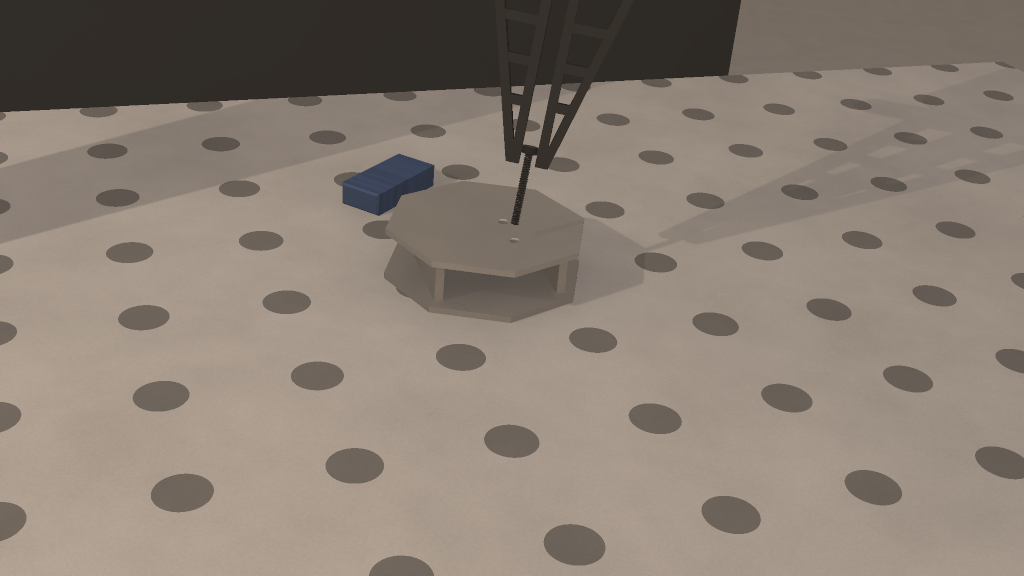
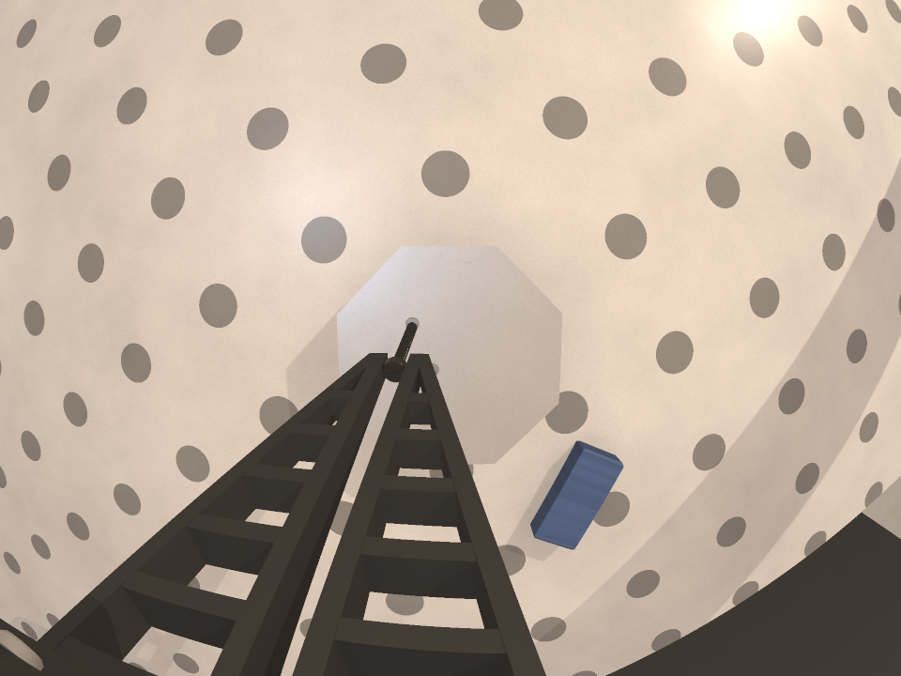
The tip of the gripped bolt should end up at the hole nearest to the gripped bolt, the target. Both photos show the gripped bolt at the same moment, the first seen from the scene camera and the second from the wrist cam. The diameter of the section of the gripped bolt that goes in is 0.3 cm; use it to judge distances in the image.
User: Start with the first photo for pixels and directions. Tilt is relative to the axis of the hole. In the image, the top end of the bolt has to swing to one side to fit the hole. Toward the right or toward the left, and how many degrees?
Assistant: Toward the left, 6°
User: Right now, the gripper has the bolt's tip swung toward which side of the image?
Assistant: Left
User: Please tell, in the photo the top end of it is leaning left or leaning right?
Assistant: right
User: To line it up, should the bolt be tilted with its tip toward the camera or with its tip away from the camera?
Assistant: Tilt it 15° with its tip away from the camera.
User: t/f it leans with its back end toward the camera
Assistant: false
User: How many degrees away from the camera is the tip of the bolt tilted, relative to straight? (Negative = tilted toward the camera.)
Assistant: -15°
